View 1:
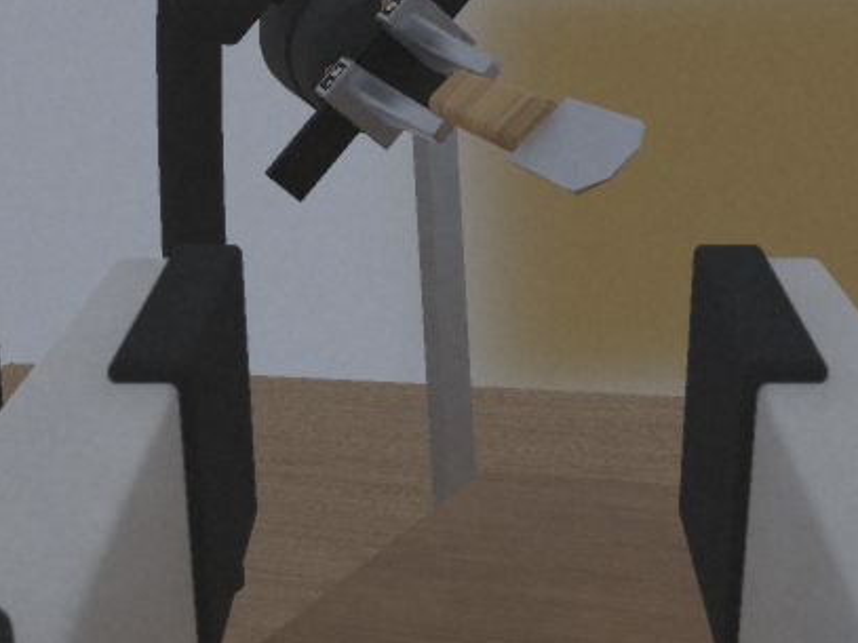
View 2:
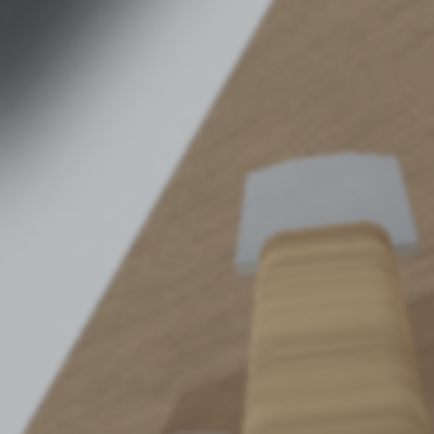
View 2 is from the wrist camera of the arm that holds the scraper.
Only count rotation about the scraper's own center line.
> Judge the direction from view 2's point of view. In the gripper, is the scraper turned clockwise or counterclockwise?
Counterclockwise

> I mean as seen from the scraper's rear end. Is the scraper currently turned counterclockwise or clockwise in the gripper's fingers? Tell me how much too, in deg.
Counterclockwise, 6°

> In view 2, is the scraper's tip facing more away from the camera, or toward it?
Away

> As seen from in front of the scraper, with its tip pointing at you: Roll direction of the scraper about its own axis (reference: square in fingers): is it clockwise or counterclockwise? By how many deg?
Clockwise, 6°
